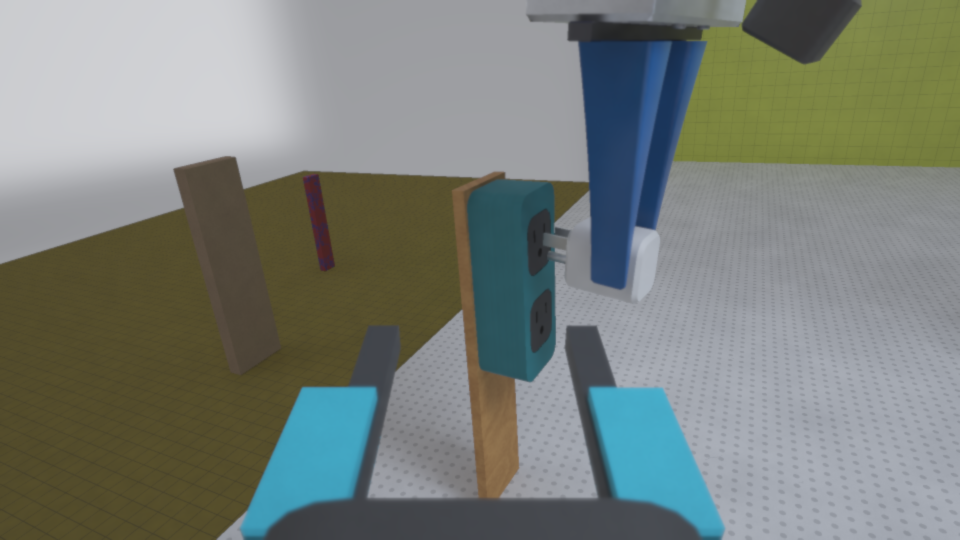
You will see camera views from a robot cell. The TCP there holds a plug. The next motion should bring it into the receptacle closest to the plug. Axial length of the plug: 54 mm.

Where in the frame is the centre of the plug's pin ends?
[548, 244]
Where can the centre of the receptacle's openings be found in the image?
[539, 242]
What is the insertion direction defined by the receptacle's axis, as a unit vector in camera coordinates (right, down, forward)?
[-0.87, -0.14, 0.48]
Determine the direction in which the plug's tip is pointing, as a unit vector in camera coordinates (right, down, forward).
[-0.82, -0.24, 0.52]
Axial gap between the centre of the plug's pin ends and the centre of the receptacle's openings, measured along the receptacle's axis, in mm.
5 mm
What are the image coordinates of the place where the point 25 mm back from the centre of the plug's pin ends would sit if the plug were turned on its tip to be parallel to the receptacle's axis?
[595, 250]
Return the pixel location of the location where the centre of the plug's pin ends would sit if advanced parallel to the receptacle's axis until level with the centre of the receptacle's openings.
[539, 243]
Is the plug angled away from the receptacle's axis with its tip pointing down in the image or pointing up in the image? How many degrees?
6 degrees up
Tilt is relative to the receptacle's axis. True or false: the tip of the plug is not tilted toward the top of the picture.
False
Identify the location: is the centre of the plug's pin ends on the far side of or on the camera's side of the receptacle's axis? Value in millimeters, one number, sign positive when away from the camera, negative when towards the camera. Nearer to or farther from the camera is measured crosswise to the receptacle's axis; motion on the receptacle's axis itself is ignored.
0
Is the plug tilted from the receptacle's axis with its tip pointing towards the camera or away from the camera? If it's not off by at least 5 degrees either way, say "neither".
neither
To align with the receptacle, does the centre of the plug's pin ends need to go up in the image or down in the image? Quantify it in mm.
1 mm up
